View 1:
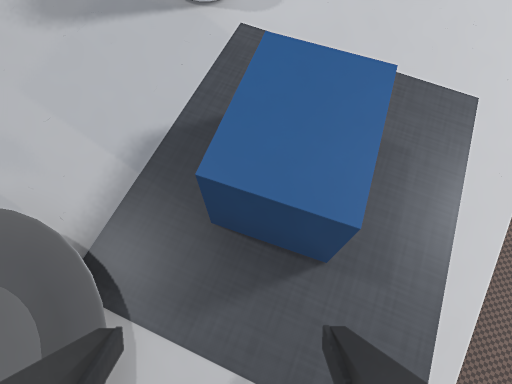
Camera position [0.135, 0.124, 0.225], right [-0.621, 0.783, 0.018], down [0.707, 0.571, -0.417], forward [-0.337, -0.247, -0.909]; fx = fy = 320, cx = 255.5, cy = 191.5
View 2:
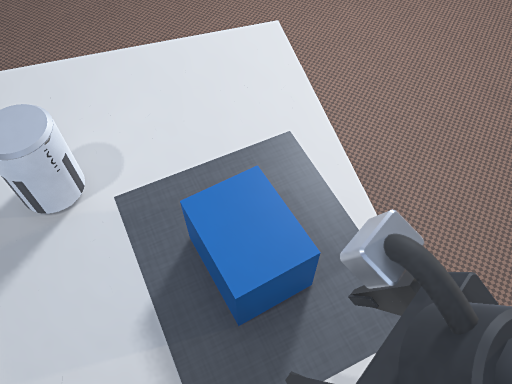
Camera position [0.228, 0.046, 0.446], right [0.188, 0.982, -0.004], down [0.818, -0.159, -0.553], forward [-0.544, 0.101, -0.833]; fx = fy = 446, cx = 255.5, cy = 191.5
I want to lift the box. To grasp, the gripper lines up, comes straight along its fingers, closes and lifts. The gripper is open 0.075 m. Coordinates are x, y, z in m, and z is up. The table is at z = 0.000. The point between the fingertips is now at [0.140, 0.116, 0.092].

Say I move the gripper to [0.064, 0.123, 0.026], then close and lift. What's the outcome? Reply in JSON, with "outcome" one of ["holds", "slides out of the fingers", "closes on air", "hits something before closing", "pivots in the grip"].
{"outcome": "slides out of the fingers"}

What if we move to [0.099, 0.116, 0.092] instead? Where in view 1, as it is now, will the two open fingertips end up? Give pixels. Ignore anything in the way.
[199, 252] and [376, 251]

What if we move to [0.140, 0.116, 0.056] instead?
[150, 338] and [306, 336]

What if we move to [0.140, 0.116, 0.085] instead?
[129, 337] and [318, 336]

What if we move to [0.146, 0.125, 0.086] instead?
[134, 366] and [330, 364]
